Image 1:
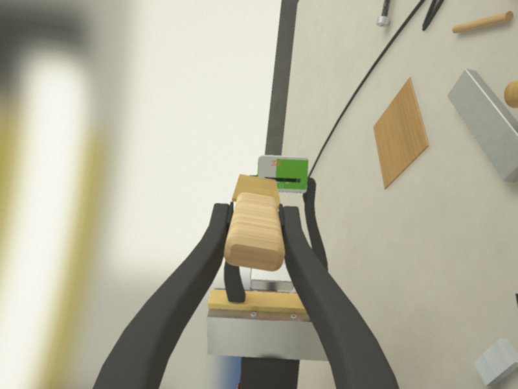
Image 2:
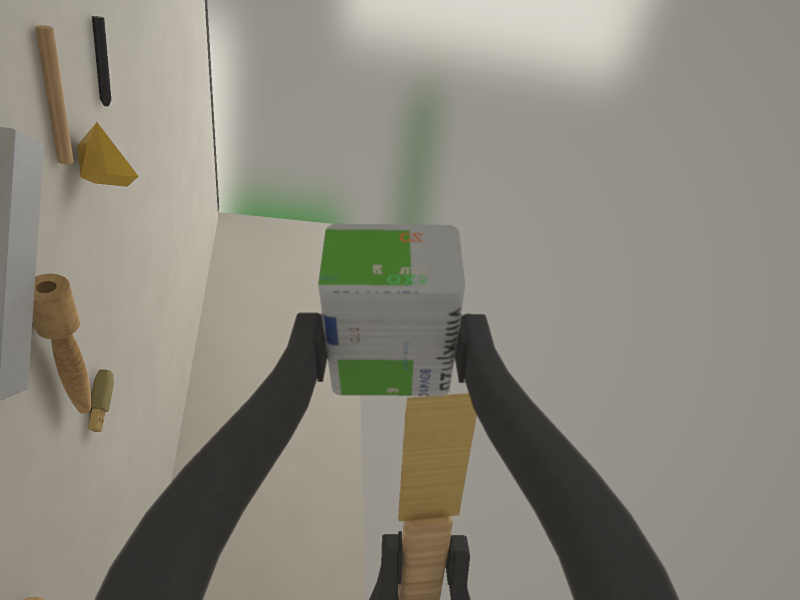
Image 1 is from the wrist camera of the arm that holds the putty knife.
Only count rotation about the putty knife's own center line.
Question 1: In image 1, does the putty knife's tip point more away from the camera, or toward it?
away

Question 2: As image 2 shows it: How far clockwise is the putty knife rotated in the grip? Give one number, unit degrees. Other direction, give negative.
-8

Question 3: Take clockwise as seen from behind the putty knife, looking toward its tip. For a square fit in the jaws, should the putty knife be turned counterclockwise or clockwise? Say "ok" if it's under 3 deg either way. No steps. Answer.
counterclockwise
